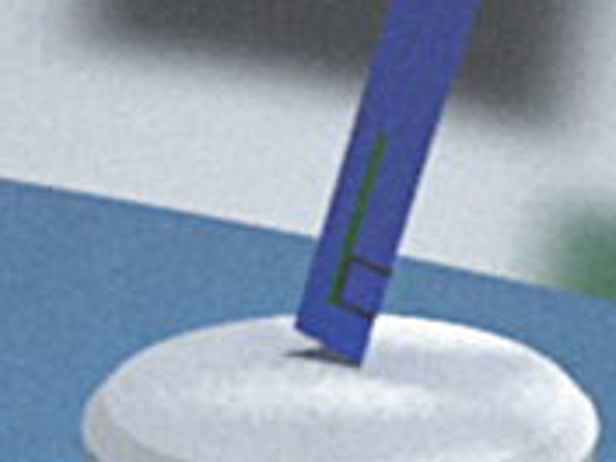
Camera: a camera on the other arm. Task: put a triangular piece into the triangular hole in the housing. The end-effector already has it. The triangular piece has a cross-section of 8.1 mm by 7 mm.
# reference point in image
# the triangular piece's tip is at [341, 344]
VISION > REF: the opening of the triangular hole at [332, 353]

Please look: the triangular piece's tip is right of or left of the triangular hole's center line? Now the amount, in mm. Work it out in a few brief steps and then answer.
Tip at [341, 344], triangular hole at [332, 353]
Gap along the axis ≈ 1.5 mm
Pushed straight in, it lands at [341, 360]
Its miss has a component of 8.7 px right
Scale that way ≈ 10.87 px/mm
Offset = 8.7 / 10.87 = 0.8 mm
So: right, 0.8 mm
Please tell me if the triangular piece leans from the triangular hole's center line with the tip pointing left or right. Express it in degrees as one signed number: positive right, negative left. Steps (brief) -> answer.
Tip at [341, 344]
30 mm back along its center line: [442, 20]
If it were straight, that would be at [344, 5]
The difference has a component of 97.6 px right
At about 11.91 px/mm, that's 97.6 / 11.91 = 8.2 mm
Its tail end leans asin(8.2 / 30) = 16° that way, so its tip points left
So: -16
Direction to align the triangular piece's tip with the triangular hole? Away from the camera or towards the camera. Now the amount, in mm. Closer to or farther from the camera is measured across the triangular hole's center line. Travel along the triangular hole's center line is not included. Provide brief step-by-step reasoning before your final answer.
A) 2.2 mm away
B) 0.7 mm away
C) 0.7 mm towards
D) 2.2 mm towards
Tip at [341, 344], triangular hole at [332, 353]
Gap along the axis ≈ 1.5 mm
Pushed straight in, it lands at [341, 360]
Its miss has a component of 7.7 px towards the camera
Scale that way ≈ 3.44 px/mm
Offset = 7.7 / 3.44 = 2.2 mm
So: A
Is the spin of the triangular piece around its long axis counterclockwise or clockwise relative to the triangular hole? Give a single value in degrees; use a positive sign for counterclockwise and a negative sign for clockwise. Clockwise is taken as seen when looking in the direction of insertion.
-7
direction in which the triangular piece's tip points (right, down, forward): [-0.29, 0.90, 0.33]
